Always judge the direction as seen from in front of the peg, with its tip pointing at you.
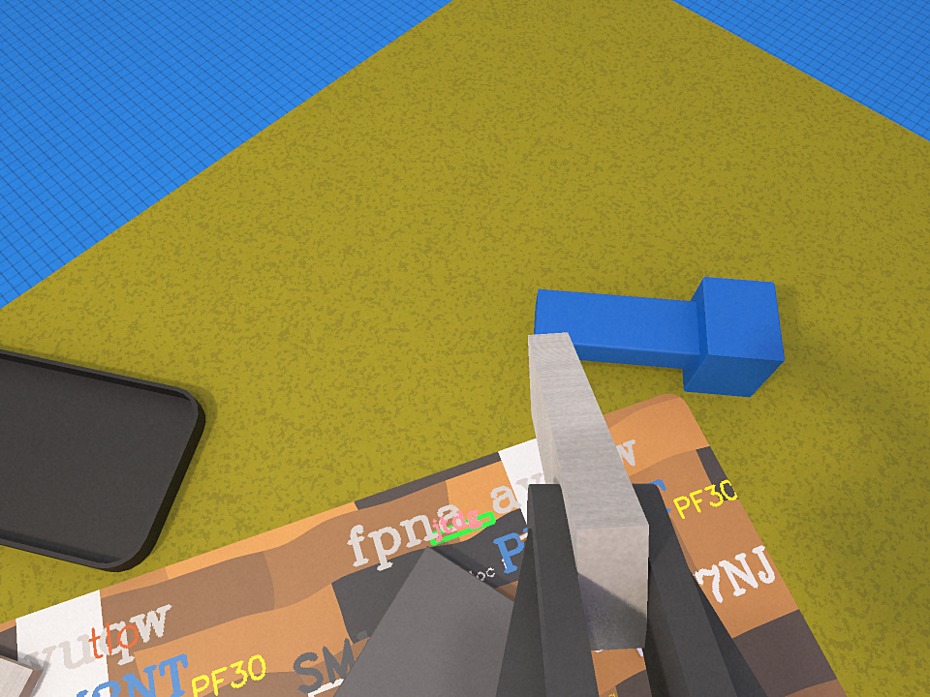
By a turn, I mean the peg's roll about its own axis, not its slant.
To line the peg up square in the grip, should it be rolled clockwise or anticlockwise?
anticlockwise
